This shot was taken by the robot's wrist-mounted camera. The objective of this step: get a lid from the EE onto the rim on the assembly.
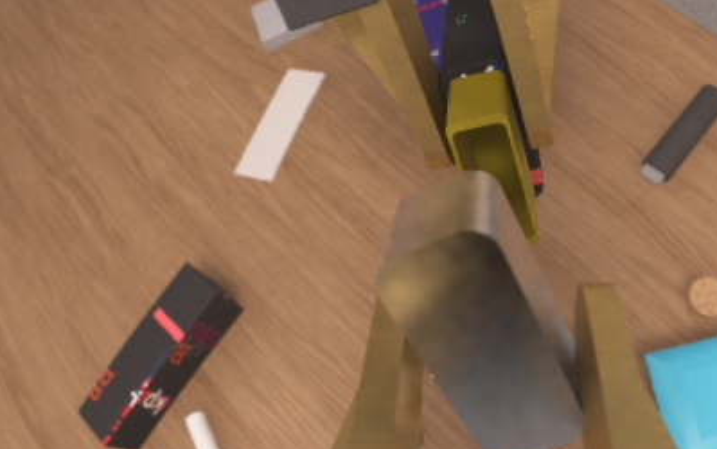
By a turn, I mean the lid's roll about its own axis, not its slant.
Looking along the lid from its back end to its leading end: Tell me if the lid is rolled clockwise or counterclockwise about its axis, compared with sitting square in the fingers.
Counterclockwise
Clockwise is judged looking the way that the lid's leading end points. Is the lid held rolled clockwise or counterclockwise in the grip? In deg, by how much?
Counterclockwise, 22°
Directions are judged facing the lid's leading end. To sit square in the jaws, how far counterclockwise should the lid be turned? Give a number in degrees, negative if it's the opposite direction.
22
